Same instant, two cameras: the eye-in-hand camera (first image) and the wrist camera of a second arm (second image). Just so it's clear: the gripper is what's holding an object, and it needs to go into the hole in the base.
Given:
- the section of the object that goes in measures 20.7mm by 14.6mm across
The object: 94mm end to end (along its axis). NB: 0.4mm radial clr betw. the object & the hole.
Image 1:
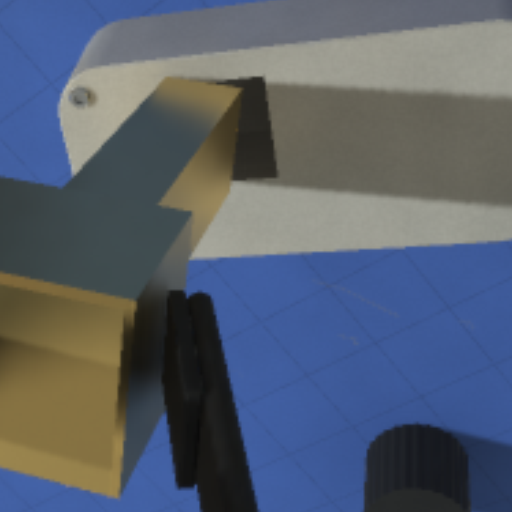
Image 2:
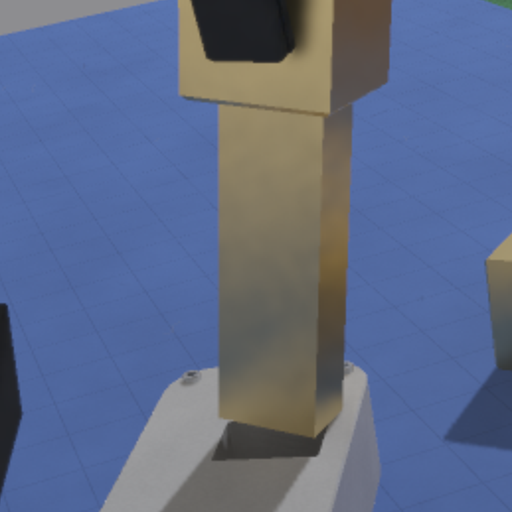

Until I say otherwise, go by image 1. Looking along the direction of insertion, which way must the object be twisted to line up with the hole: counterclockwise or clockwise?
counterclockwise
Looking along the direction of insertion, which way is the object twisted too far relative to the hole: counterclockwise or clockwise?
clockwise
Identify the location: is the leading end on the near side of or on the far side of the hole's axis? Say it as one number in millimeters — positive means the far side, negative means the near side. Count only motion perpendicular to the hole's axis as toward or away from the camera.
1
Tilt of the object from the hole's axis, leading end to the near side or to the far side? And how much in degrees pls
far side, 7°
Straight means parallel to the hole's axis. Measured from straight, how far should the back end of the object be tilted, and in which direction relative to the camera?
7°, away from the camera
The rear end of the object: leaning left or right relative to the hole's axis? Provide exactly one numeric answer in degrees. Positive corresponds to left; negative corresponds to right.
8
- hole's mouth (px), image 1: (231, 131)
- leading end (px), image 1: (198, 134)
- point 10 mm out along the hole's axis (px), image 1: (224, 157)
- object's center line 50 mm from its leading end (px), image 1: (119, 240)
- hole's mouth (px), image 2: (271, 438)
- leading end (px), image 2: (280, 413)
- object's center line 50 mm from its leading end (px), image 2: (285, 172)
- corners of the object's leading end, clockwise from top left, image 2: (218, 417), (249, 390), (342, 409), (314, 438)
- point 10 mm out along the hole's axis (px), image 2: (263, 394)
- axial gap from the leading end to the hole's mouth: 2 mm
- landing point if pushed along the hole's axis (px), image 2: (282, 423)
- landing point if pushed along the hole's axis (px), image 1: (200, 128)
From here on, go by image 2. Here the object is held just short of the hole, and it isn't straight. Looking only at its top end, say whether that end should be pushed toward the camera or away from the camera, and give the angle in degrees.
Toward the camera, 2°
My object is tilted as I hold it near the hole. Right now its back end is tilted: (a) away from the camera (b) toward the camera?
a
